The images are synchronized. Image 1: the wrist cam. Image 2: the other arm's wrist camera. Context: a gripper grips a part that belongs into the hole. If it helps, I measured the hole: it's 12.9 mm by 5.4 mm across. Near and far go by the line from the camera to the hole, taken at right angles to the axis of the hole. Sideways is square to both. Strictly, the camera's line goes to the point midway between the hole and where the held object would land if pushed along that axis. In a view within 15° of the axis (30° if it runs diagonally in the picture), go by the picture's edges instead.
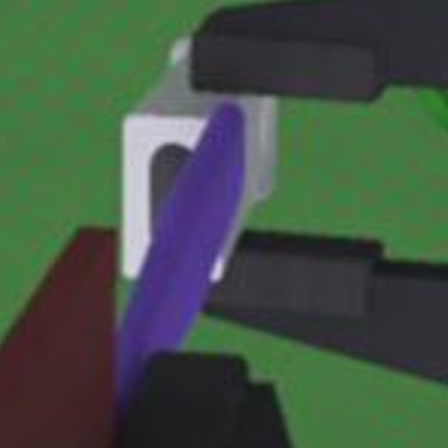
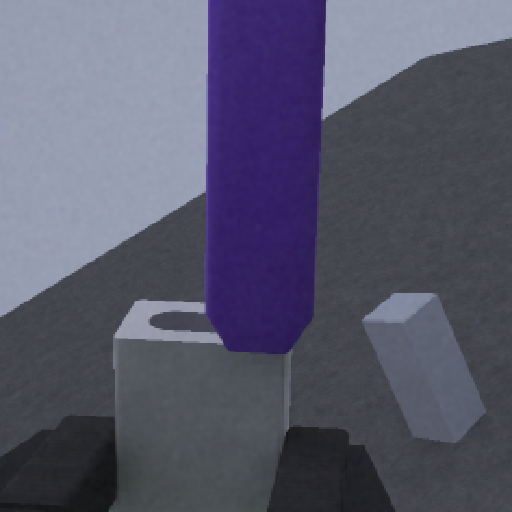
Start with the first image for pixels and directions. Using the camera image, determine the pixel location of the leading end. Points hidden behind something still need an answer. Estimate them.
(231, 144)

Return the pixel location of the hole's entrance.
(172, 198)

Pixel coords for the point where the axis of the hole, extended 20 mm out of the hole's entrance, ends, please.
(137, 255)

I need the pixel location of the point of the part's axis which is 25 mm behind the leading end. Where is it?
(202, 209)

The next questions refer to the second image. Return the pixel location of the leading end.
(258, 348)

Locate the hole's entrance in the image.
(207, 322)

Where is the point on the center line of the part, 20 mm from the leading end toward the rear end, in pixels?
(263, 168)

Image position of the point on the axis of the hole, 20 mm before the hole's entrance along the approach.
(209, 148)

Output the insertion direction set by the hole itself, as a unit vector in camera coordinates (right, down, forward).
[-0.06, 0.96, 0.26]

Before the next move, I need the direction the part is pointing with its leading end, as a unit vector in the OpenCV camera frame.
[-0.06, 0.96, 0.29]

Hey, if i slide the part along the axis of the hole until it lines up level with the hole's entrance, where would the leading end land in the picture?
(258, 349)

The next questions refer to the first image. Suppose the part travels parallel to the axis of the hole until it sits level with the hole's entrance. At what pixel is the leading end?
(231, 144)

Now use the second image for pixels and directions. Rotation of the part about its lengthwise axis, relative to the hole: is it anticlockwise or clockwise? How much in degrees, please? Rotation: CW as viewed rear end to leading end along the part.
1° clockwise

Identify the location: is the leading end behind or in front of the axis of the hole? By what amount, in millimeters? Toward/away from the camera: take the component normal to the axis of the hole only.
7.2 mm in front

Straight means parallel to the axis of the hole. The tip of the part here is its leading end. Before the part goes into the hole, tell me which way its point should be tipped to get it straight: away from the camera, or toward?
Toward

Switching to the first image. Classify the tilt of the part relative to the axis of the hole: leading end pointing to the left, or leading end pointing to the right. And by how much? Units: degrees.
2° left
